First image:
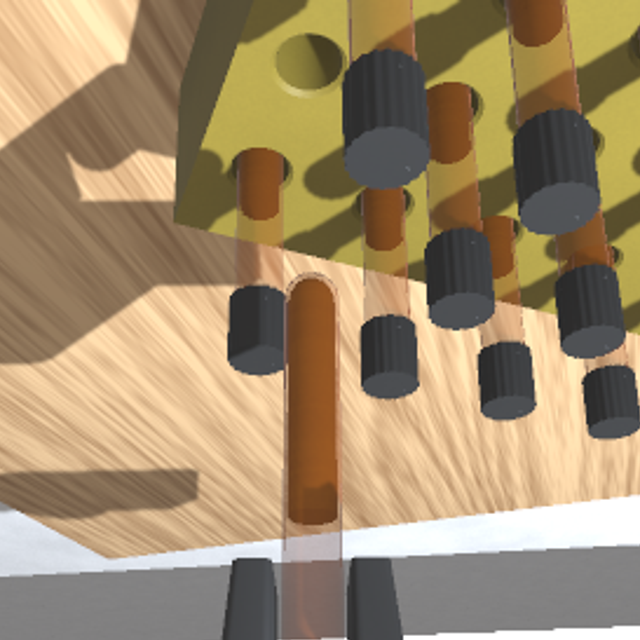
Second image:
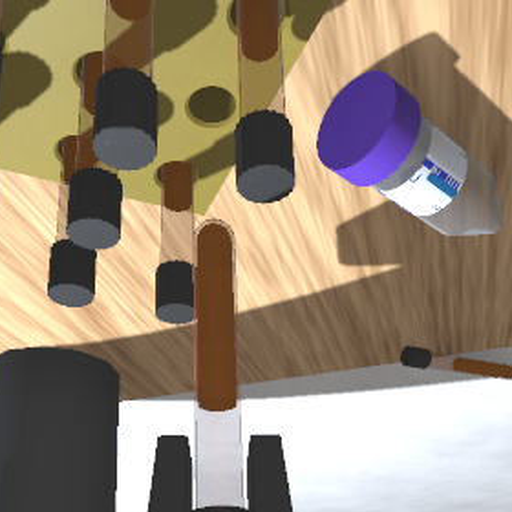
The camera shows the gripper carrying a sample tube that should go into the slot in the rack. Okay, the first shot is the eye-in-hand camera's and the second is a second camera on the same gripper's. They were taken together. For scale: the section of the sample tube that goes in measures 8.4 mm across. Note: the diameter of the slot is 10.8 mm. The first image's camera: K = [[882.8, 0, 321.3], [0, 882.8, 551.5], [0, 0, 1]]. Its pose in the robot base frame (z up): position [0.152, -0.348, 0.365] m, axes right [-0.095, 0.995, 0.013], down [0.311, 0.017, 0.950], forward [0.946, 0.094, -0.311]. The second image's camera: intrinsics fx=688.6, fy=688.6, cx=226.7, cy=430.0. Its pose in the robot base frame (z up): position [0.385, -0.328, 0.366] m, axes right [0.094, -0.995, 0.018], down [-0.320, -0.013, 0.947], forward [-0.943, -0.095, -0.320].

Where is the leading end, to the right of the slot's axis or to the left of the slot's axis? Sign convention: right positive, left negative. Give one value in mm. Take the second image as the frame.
-0.1

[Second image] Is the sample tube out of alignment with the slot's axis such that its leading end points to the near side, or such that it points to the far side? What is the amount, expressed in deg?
1° to the far side

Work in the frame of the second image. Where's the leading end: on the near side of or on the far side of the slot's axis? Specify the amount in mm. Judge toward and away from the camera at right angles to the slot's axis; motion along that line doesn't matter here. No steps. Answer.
6.2 mm to the near side

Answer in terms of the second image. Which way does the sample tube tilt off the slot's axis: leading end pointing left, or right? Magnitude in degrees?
0°

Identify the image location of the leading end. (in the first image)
(311, 277)

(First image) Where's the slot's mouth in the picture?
(309, 66)

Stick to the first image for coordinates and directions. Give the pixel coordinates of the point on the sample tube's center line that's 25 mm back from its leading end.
(312, 425)

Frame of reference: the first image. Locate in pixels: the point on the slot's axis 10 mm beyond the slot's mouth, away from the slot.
(309, 116)

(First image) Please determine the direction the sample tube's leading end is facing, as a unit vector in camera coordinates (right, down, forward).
[-0.01, -0.95, 0.30]

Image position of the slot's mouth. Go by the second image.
(212, 107)

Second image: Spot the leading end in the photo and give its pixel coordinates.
(213, 223)

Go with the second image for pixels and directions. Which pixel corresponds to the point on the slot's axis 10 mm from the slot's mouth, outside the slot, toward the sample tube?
(212, 144)

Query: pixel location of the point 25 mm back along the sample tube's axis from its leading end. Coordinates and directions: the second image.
(216, 334)

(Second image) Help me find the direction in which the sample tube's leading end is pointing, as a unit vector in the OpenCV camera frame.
[-0.02, -0.94, 0.33]

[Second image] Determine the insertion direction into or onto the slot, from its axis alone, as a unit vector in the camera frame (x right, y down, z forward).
[-0.02, -0.95, 0.32]

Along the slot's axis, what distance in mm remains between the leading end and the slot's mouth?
35.0 mm

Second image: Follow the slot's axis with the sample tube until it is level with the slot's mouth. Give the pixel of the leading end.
(211, 86)

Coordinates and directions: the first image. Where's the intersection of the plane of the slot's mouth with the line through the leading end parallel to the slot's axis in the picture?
(309, 98)
